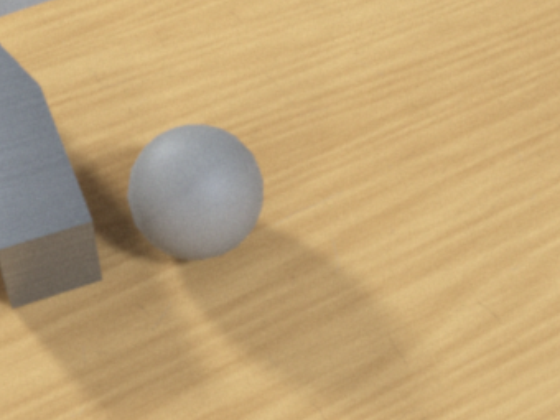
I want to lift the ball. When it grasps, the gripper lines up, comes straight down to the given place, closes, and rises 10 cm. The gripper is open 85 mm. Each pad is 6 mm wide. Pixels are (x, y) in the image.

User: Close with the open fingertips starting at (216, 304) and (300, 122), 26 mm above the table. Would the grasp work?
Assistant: No.
